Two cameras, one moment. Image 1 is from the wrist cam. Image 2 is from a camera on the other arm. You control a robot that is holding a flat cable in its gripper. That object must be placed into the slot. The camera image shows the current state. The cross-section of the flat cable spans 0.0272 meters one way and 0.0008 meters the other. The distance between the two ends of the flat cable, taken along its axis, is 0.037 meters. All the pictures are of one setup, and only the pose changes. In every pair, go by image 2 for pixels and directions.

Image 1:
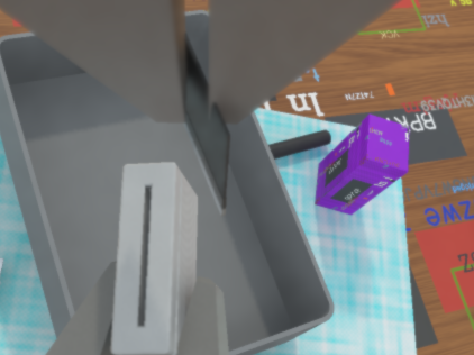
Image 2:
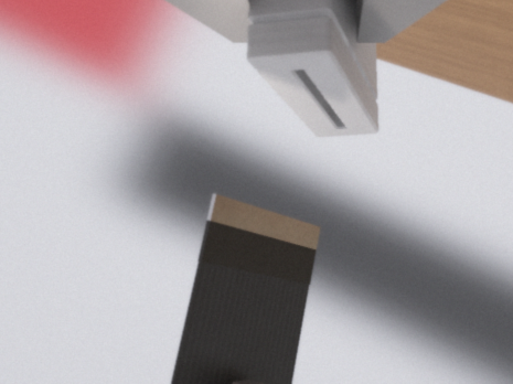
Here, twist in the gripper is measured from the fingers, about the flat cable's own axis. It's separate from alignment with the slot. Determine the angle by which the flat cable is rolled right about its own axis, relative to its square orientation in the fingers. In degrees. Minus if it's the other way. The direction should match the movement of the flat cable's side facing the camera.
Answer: -22
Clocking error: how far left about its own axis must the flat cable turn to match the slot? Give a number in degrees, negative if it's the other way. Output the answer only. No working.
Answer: -22
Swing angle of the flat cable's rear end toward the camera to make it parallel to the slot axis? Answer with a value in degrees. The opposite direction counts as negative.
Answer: 4
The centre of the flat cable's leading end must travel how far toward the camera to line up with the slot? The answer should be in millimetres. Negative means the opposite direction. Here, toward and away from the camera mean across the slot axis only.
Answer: 18.8
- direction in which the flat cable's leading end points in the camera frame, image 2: [0.17, -0.93, 0.32]
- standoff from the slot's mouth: 12.8 mm

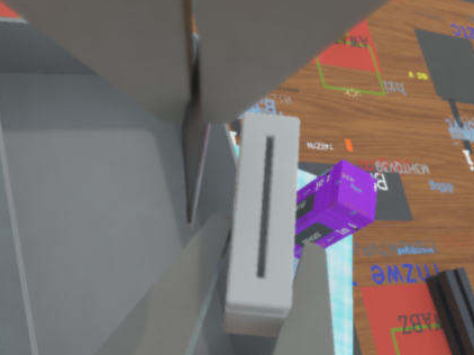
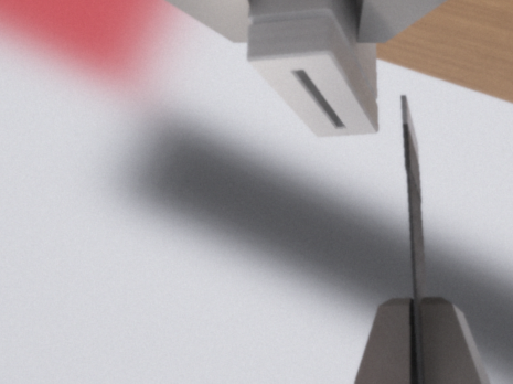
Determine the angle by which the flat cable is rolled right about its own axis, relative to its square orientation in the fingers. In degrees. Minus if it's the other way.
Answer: 8
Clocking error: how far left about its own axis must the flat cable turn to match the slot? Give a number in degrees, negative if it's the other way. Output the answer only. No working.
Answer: 3
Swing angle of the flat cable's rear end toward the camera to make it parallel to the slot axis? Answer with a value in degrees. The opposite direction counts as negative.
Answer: 1
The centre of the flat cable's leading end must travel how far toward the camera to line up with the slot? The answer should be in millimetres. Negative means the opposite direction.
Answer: 3.8
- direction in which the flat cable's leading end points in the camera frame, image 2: [-0.02, -0.93, 0.37]
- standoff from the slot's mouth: 2.1 mm

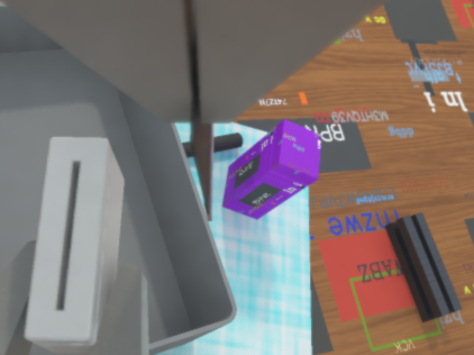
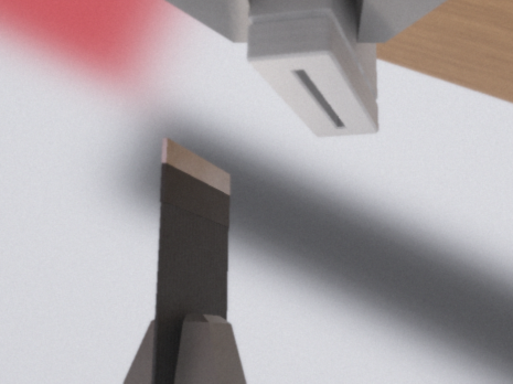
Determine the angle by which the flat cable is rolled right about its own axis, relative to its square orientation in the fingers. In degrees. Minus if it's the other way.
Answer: 0
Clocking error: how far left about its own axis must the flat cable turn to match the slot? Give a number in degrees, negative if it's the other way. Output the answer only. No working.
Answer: -1
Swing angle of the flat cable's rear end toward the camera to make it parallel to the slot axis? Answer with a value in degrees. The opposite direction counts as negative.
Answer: -1
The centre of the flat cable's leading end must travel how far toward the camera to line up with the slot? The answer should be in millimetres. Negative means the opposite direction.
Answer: 22.8
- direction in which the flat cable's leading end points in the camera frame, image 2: [-0.04, -0.92, 0.39]
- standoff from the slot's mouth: 3.2 mm
